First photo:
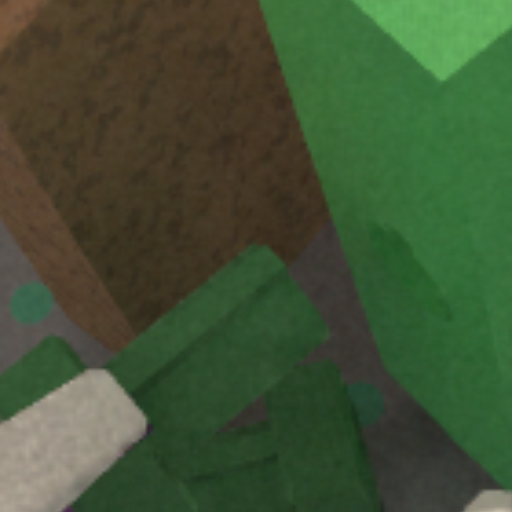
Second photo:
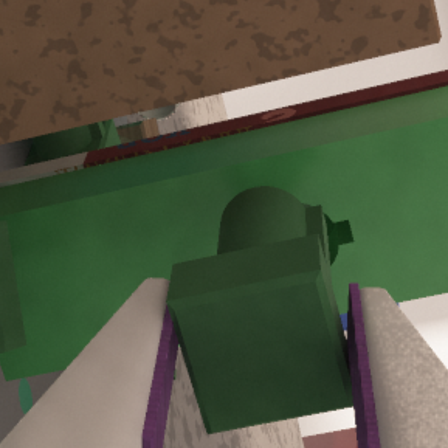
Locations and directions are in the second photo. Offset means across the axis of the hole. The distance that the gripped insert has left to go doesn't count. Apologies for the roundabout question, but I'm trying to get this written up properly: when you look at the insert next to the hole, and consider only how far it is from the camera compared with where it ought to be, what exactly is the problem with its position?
It's too close to the camera
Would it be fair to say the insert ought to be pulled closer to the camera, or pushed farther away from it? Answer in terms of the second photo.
pushed
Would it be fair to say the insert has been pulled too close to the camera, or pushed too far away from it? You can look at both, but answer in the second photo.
pulled
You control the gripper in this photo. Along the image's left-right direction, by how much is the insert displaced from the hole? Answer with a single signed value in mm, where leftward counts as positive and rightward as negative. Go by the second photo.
+5 mm
